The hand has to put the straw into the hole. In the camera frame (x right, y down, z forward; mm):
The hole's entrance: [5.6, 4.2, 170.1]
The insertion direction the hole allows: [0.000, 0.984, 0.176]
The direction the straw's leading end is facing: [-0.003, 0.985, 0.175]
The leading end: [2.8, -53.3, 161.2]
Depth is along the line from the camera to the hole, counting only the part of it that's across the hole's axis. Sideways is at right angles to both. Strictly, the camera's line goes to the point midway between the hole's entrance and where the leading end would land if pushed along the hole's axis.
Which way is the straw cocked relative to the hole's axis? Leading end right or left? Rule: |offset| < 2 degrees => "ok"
ok
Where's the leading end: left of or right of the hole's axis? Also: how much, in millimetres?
Left, 2.8 mm
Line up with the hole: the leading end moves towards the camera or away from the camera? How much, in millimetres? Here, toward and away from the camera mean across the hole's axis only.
Towards, 1.3 mm
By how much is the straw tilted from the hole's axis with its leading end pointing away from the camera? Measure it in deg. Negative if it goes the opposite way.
-0.1
